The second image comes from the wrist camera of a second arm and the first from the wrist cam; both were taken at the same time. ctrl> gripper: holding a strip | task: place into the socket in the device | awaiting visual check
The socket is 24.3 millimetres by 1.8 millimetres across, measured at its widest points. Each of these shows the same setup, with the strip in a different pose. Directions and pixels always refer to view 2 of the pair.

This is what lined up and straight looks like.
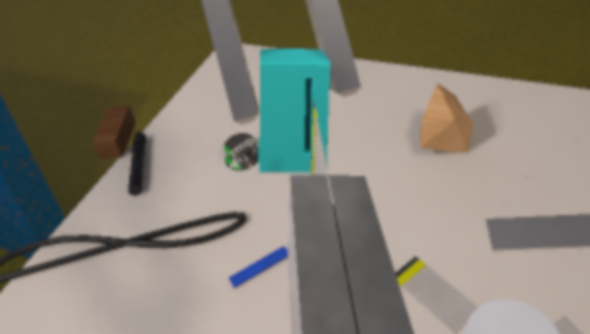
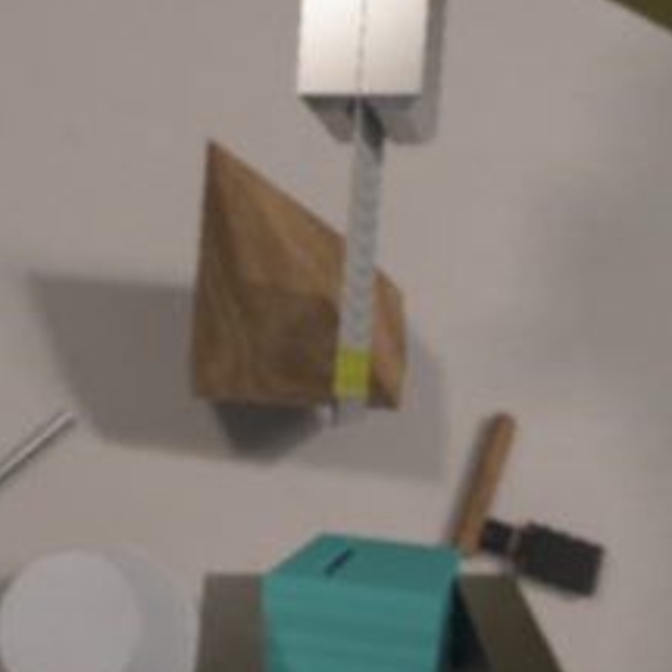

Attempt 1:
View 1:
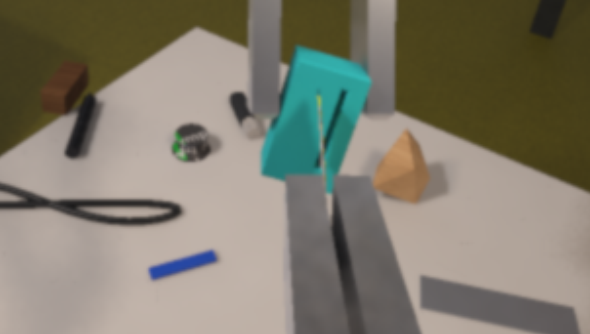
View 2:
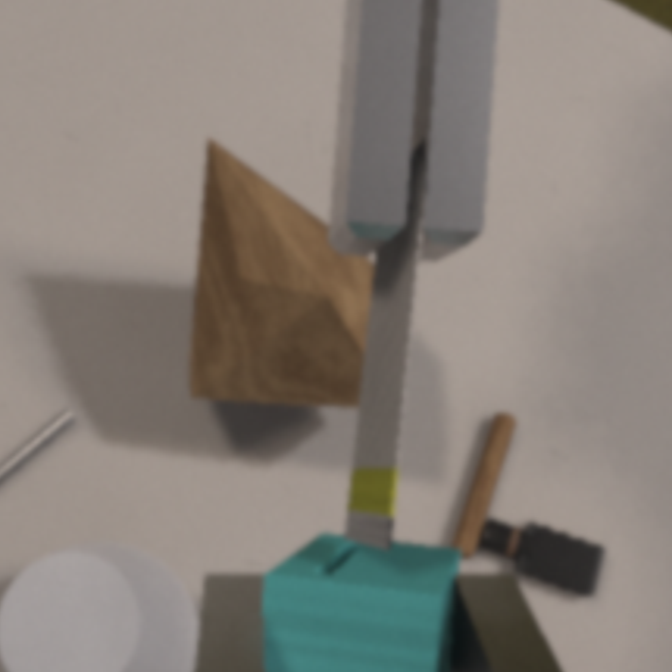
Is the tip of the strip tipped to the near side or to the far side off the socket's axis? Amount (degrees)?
Near side, 8°
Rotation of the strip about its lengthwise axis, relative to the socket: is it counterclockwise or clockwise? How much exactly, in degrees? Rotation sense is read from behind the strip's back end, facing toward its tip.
Counterclockwise, 23°
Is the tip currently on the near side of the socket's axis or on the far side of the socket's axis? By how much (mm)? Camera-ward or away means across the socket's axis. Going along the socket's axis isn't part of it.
Near side, 2 mm
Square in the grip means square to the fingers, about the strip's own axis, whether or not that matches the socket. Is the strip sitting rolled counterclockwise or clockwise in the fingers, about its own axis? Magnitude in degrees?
Counterclockwise, 6°
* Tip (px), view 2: (365, 543)

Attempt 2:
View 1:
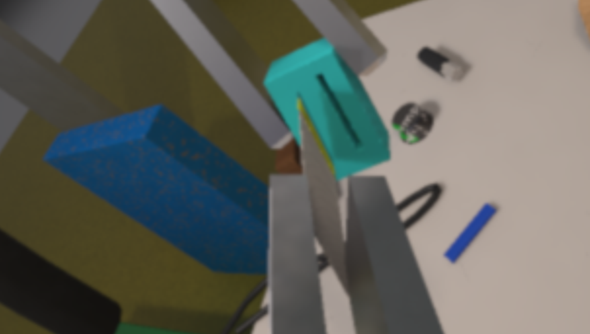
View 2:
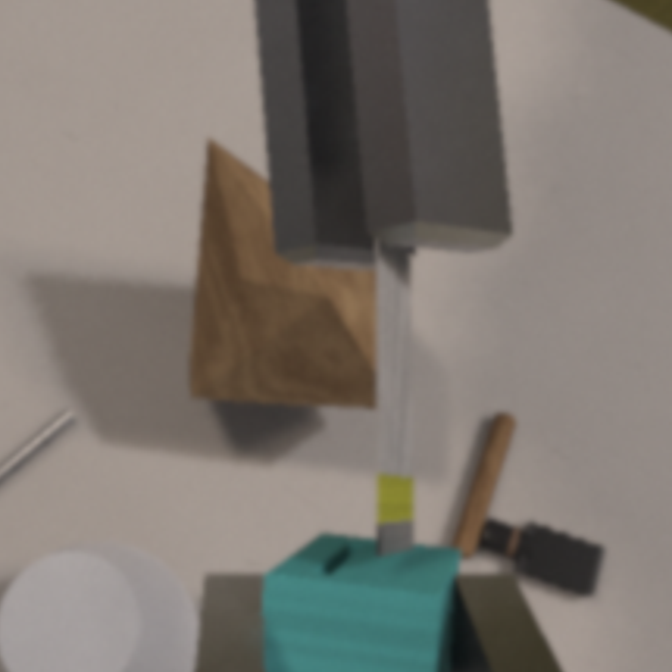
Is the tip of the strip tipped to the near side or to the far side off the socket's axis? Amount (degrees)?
Near side, 7°
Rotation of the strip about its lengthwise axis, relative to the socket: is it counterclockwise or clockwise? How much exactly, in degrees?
Clockwise, 4°
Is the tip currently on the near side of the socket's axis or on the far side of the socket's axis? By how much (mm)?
Near side, 1 mm
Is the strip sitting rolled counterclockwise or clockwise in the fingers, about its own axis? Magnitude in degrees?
Counterclockwise, 26°
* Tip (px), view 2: (396, 552)
